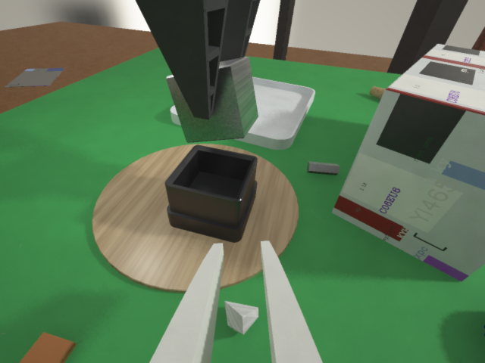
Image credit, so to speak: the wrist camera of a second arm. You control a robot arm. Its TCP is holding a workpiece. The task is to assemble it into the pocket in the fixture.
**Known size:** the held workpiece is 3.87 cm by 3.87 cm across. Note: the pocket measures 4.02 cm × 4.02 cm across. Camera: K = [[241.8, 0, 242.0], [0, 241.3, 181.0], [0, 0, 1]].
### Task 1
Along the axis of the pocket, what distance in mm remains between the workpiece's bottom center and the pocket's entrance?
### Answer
17.1 mm

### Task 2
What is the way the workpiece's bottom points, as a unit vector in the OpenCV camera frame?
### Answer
[0.19, 0.85, 0.49]

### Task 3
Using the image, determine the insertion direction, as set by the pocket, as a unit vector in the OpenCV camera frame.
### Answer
[-0.06, 0.76, 0.64]

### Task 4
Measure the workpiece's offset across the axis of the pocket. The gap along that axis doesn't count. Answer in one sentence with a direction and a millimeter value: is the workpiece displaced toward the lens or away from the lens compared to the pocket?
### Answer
It is displaced 21.2 mm away from the lens.

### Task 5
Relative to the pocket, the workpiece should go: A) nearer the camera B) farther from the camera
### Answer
A

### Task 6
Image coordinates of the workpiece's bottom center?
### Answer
(224, 129)

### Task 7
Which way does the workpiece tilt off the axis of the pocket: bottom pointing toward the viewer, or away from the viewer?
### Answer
Toward

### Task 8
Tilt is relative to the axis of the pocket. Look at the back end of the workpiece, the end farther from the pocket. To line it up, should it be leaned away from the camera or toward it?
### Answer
Toward it

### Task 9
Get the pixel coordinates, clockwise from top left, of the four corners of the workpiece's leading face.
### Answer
(188, 142), (210, 123), (257, 118), (243, 138)

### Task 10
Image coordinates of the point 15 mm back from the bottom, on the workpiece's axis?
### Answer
(219, 107)

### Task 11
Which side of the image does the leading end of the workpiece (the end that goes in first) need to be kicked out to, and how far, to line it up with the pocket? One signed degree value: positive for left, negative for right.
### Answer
13°

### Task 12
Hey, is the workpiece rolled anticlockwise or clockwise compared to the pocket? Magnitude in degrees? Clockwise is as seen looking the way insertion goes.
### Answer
0°

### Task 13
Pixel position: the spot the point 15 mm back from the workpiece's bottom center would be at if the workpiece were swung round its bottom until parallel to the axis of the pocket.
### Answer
(225, 108)

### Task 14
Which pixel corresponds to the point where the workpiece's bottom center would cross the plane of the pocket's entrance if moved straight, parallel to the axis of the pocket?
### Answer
(224, 151)

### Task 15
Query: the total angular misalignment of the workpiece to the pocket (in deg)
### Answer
17°
